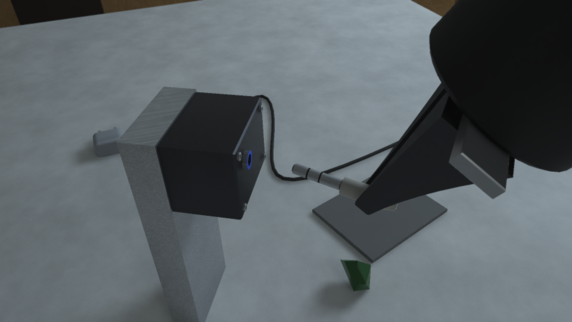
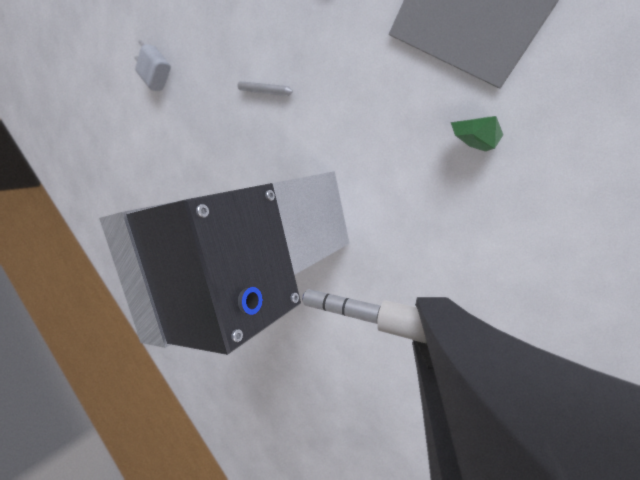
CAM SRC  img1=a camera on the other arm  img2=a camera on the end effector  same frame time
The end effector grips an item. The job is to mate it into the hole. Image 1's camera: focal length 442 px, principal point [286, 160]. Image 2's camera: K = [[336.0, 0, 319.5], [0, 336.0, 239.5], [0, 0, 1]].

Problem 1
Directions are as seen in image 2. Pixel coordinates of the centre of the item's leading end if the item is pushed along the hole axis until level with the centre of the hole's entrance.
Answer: [257, 295]
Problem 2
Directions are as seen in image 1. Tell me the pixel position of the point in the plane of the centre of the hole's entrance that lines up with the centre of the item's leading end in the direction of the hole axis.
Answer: [250, 163]
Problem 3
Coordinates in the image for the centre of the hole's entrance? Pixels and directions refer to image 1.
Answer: [249, 159]
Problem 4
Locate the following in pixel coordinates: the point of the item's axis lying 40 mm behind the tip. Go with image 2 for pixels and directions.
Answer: [411, 322]
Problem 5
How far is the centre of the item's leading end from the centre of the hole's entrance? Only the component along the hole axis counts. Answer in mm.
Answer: 25.6 mm
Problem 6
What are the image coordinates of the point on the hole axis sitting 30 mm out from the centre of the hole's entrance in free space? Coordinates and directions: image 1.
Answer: [300, 165]
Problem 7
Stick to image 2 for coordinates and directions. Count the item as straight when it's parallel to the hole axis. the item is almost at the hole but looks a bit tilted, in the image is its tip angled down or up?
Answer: its tip is angled up.
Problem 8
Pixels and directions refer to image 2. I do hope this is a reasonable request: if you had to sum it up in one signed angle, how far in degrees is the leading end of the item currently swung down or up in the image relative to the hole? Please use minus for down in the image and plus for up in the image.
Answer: +11°
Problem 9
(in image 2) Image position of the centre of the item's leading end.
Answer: [305, 296]
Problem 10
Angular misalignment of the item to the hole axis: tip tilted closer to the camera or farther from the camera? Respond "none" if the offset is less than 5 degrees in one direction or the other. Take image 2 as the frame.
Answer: Closer
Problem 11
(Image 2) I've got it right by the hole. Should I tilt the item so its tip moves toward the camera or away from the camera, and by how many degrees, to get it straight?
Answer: Tip away from the camera, 11°
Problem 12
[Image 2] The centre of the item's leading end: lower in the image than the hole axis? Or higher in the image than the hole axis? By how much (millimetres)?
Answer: Higher, 2.1 mm
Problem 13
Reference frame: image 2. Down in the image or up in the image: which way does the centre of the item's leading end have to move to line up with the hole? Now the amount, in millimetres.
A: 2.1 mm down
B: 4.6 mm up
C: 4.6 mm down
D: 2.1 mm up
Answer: A
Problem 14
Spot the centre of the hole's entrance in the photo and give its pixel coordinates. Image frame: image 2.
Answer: [252, 300]
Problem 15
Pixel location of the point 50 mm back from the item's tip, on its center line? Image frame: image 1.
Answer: [376, 197]
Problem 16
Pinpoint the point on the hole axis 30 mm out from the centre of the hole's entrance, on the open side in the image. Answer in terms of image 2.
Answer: [310, 302]
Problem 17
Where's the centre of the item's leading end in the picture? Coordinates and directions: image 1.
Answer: [293, 167]
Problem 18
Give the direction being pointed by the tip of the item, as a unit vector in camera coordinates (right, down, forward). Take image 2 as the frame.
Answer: [-0.89, -0.14, 0.44]
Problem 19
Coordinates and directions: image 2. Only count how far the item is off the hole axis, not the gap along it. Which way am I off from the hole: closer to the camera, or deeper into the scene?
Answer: Deeper into the scene.
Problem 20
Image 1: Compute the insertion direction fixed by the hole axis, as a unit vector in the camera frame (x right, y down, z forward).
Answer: [-0.98, -0.10, 0.17]
